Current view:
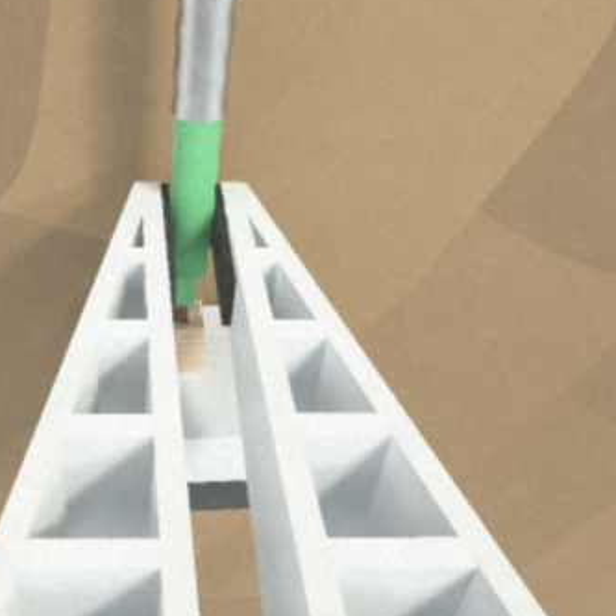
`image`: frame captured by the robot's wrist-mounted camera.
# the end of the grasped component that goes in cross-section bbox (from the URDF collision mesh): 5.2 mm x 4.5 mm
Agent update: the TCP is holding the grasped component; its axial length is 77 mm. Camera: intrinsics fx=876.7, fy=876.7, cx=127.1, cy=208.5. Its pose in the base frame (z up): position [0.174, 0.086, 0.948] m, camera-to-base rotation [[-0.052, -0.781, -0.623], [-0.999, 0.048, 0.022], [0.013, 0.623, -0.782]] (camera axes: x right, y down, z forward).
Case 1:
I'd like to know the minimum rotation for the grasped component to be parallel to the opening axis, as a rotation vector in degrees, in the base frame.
[0, -1, 4]
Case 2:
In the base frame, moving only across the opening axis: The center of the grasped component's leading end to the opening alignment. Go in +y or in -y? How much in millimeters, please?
1.4 mm +y
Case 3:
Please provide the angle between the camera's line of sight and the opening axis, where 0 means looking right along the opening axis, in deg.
44
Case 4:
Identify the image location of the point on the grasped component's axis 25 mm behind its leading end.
(192, 198)
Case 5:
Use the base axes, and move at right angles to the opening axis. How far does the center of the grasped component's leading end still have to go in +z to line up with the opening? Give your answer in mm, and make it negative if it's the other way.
1.5
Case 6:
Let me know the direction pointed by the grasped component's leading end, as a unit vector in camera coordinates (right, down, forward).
[-0.01, 0.79, 0.61]
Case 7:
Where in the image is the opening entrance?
(178, 314)
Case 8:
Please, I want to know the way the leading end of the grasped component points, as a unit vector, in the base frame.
[-1.00, 0.06, 0.01]
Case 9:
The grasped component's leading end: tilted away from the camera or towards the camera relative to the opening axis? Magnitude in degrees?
1° towards
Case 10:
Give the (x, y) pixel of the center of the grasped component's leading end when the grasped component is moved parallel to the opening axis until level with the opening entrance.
(185, 308)
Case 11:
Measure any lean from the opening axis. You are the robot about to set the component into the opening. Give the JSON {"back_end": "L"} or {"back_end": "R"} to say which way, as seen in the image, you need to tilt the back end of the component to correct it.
{"back_end": "L"}
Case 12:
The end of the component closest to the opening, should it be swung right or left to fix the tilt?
It should be swung right.
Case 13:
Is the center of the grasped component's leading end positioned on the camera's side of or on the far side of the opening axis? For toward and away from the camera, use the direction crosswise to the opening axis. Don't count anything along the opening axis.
Far side
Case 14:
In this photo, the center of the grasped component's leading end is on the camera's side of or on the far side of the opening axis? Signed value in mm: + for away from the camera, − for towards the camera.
1.6
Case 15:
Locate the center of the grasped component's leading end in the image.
(185, 300)
